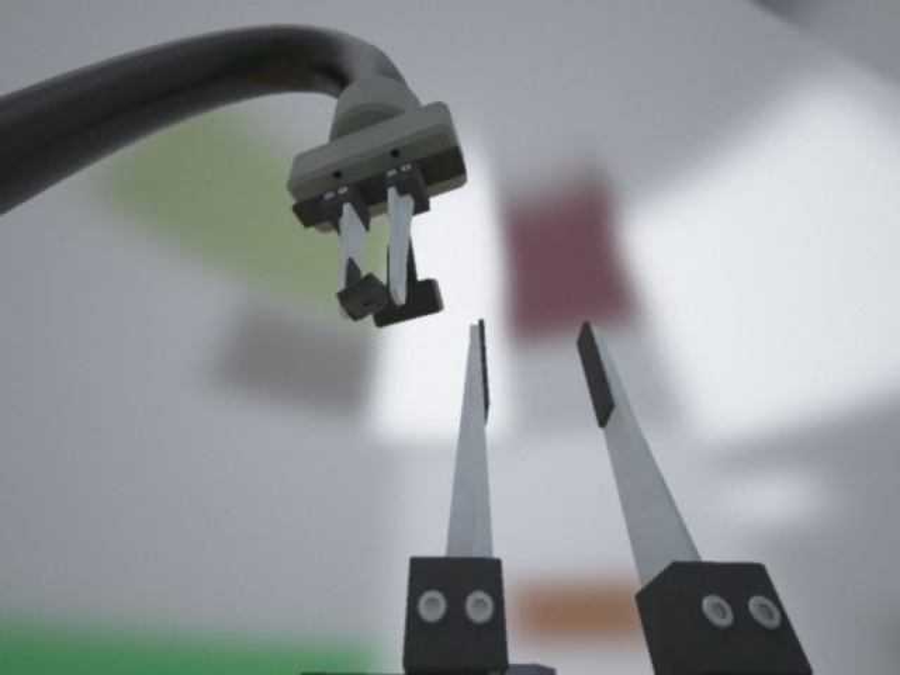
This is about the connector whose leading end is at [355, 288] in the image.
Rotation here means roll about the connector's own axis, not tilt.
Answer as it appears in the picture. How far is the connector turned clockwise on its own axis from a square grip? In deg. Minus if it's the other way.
-17
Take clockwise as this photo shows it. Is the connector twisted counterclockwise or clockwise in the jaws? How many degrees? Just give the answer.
counterclockwise, 17 deg
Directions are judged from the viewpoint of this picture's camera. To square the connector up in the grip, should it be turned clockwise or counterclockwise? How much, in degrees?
clockwise, 17 deg
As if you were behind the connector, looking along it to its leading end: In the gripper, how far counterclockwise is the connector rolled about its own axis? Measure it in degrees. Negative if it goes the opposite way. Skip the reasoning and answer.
-17
